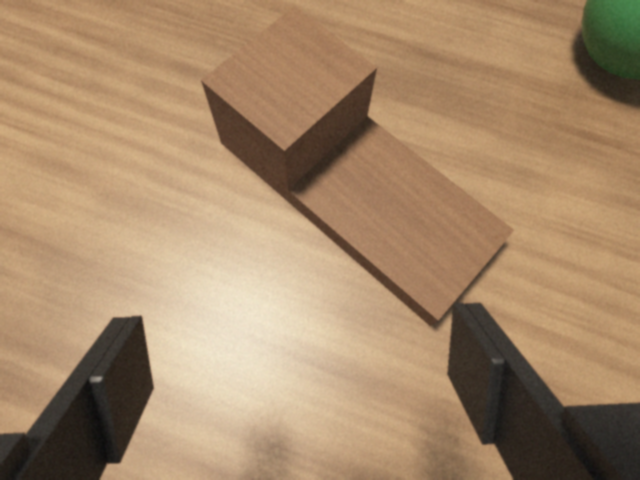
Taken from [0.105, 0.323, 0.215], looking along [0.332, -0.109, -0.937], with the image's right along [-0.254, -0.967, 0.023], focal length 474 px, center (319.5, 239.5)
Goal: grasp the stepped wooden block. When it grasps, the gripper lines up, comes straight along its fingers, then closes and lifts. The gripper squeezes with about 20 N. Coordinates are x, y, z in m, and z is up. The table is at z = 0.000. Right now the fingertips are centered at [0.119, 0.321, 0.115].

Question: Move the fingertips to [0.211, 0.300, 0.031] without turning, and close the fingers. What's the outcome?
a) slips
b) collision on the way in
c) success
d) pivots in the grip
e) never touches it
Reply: a

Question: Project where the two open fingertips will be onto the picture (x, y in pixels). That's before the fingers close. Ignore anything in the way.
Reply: [231, 159] and [371, 155]

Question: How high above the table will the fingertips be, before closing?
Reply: 0.031 m

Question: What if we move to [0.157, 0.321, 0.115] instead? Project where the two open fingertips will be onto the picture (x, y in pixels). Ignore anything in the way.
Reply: [127, 190] and [394, 182]

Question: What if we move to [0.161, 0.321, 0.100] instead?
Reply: [146, 202] and [379, 195]

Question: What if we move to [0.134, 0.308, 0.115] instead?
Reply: [202, 269] and [483, 258]

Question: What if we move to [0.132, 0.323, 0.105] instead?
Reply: [150, 303] and [414, 292]
